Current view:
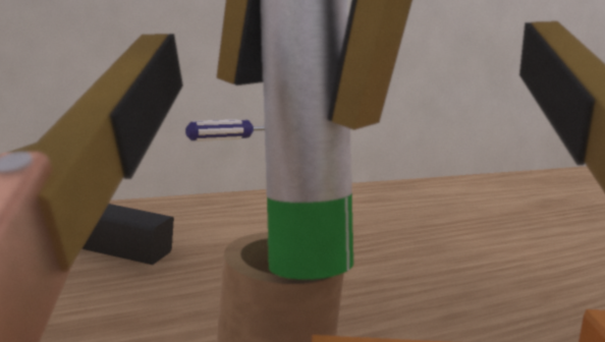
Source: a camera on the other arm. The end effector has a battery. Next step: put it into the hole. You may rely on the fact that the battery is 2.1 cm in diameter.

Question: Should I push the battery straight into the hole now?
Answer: Not yet. Tilt the battery's top 8° right and 8° closer to the camera, pivoting on its lower end. Move the battery 6.9 mm left and 9.9 mm farther from the camera. Then slide it straight in.

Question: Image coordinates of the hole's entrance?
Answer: (285, 255)

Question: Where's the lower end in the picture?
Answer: (311, 266)

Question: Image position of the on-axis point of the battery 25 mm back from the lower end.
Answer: (308, 165)

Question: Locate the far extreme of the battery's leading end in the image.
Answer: (312, 254)

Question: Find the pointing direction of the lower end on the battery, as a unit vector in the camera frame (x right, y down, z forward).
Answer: [0.03, 1.00, 0.03]

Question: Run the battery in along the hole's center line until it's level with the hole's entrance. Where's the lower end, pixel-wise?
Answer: (310, 274)

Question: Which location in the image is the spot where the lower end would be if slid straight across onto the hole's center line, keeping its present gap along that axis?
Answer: (286, 247)
